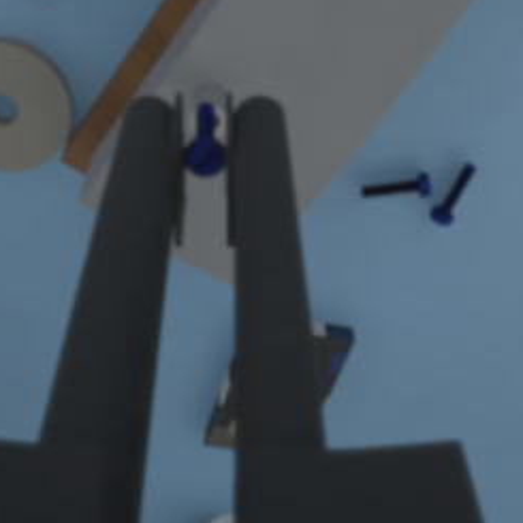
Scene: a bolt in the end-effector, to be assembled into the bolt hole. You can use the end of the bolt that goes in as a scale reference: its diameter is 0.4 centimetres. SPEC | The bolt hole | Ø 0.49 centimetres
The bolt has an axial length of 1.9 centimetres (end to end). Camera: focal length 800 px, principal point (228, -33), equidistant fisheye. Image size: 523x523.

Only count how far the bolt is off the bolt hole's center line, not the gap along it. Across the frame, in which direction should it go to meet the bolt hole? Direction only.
right
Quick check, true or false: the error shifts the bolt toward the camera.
True
